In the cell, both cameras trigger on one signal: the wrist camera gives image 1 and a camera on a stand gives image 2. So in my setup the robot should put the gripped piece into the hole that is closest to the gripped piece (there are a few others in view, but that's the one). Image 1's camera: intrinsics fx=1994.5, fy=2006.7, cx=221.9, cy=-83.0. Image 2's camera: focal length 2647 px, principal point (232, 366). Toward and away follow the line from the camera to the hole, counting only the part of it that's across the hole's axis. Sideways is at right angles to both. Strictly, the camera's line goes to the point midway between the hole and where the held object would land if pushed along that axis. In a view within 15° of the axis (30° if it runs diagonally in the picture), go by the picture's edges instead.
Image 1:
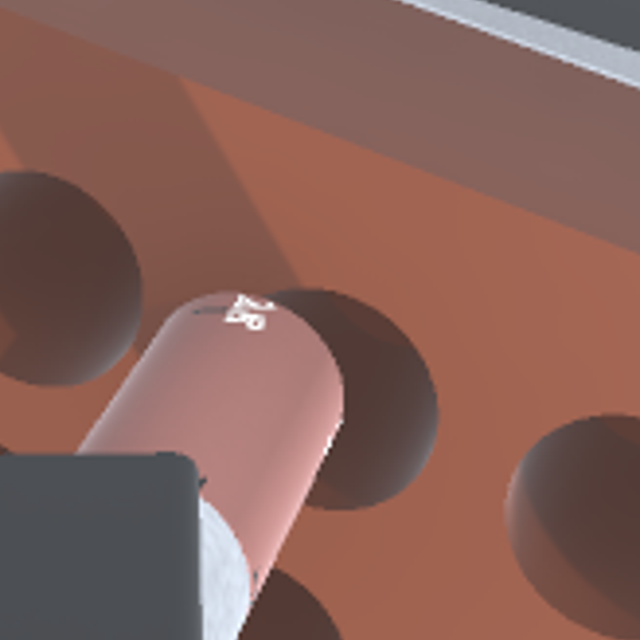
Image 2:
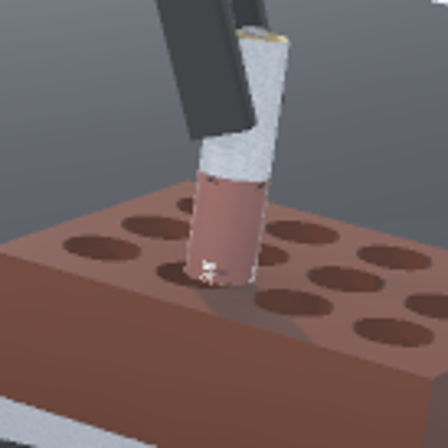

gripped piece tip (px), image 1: (248, 380)
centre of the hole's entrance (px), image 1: (321, 400)
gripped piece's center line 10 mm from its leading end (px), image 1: (202, 459)
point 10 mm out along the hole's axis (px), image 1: (279, 469)
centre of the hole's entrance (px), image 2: (196, 275)
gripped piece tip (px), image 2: (219, 277)
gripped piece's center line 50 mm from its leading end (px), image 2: (253, 34)
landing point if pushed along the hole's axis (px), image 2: (219, 281)
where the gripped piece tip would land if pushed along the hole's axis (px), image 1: (251, 375)

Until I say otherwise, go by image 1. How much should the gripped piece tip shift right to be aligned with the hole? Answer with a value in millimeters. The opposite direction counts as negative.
5.0

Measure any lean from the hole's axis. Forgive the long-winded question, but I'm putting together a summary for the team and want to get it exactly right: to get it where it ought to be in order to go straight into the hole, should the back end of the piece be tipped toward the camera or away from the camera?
Toward

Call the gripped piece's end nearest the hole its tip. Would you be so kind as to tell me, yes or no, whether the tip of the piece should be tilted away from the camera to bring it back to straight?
Yes

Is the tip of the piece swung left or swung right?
It's swung left.
